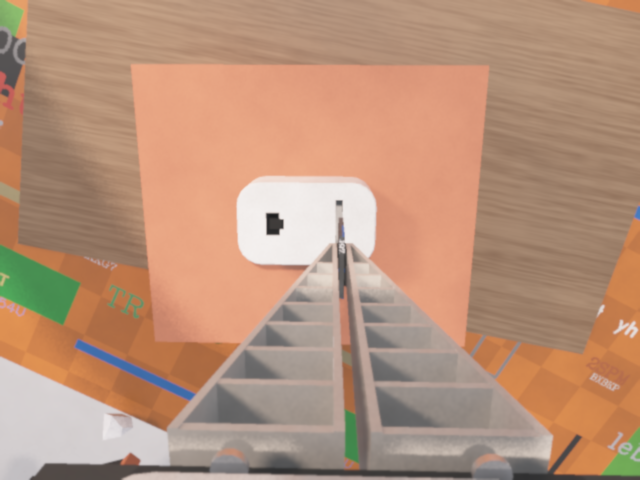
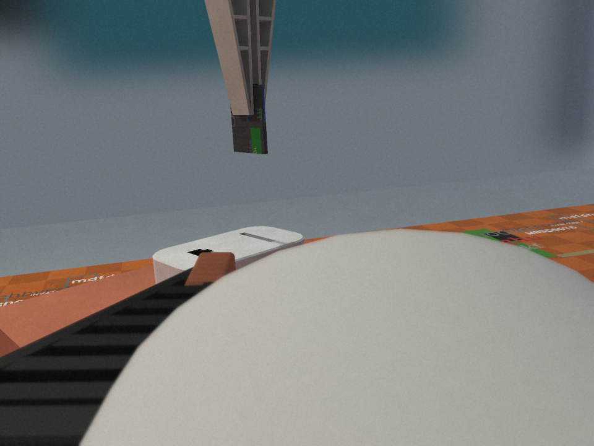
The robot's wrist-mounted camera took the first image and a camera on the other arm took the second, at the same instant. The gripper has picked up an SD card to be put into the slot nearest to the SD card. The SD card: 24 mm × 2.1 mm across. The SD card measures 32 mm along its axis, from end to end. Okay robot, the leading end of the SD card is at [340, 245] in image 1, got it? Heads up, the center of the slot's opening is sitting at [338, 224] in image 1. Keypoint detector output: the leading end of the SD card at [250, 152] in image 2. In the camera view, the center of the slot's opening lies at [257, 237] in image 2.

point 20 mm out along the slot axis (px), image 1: [339, 234]
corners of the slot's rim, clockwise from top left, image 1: [335, 200], [342, 200], [342, 248], [335, 248]
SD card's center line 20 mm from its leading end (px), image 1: [341, 258]
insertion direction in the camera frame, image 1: [0.02, -0.25, 0.97]
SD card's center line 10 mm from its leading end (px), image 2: [249, 132]
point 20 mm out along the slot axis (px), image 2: [254, 198]
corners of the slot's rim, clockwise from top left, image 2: [238, 233], [244, 232], [276, 240], [270, 242]
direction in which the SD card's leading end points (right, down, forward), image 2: [0.05, 0.97, 0.24]
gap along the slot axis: 42.6 mm
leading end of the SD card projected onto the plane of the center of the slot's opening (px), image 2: [256, 236]
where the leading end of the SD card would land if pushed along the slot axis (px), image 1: [338, 223]
